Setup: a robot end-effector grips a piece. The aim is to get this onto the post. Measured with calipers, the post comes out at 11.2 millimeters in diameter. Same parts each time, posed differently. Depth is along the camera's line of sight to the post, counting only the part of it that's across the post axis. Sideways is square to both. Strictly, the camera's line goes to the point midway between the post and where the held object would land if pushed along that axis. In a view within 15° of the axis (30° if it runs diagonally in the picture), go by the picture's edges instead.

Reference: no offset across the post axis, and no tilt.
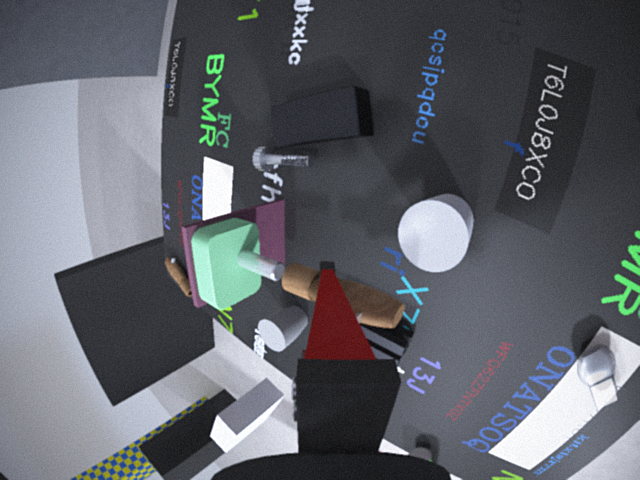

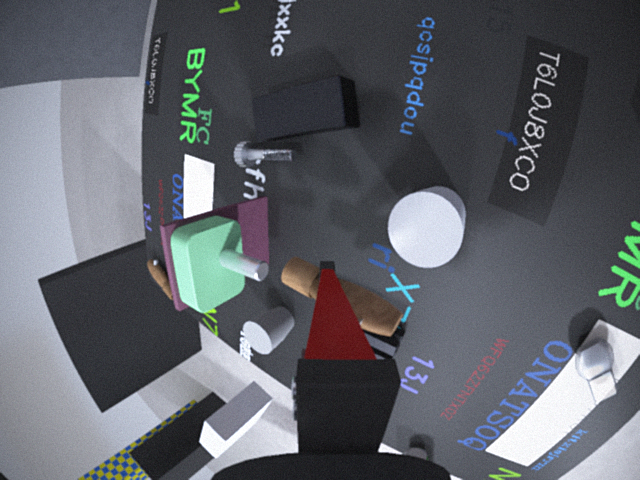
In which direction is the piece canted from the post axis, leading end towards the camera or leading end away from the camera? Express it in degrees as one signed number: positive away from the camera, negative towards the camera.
-5

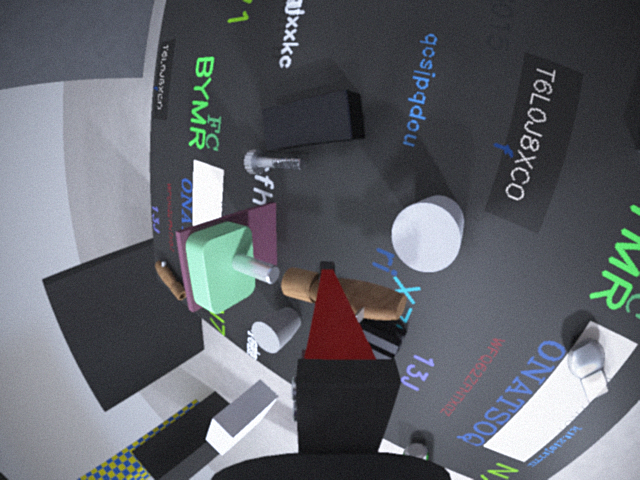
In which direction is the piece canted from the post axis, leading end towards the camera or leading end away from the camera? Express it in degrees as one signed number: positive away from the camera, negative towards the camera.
3

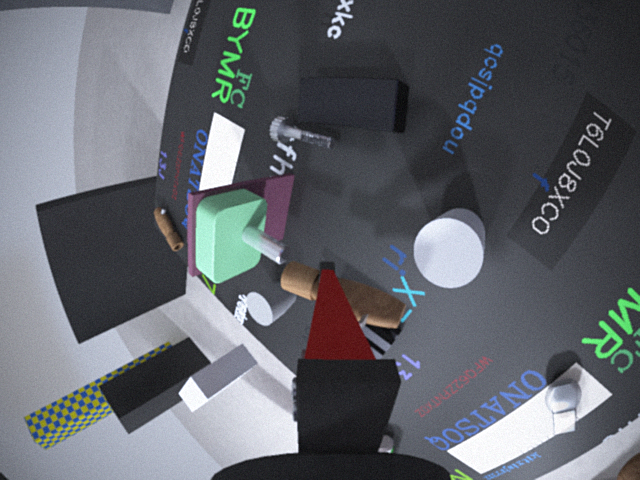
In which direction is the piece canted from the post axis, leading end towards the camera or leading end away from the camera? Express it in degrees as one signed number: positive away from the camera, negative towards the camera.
0
